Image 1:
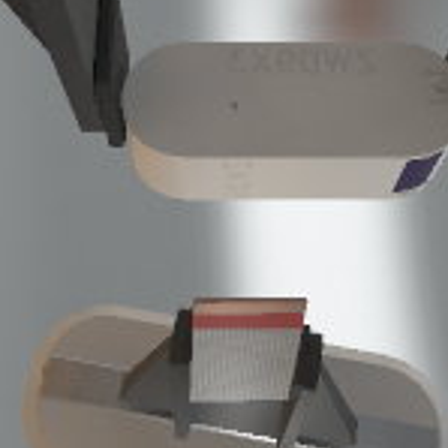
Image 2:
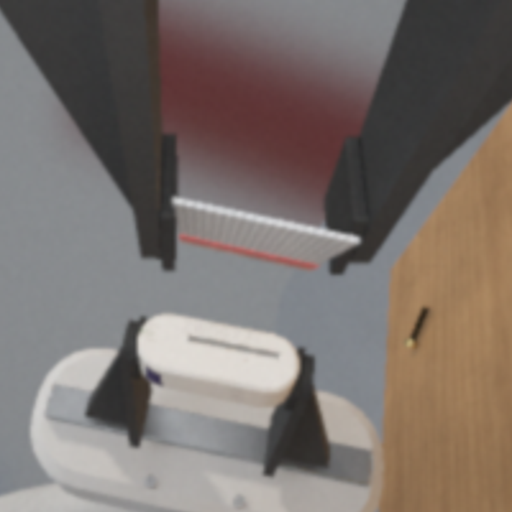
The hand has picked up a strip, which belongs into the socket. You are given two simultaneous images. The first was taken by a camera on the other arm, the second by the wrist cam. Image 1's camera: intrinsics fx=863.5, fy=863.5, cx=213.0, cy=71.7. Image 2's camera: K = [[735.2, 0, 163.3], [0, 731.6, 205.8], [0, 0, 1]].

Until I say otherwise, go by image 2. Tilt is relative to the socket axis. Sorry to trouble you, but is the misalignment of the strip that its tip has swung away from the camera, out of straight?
Yes
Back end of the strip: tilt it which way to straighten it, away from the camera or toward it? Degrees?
Away from the camera, 21°
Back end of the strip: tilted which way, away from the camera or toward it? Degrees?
Toward the camera, 21°
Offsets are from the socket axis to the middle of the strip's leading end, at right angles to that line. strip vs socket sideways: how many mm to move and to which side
1 mm, right
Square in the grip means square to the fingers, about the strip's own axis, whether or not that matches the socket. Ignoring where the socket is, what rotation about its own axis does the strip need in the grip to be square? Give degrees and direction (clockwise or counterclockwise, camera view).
12° counterclockwise
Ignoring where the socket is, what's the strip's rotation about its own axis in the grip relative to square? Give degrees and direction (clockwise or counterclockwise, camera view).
12° clockwise
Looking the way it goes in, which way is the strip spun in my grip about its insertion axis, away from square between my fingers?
Clockwise
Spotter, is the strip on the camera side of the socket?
Yes
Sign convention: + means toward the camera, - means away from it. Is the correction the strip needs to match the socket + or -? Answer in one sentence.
The correction is -.
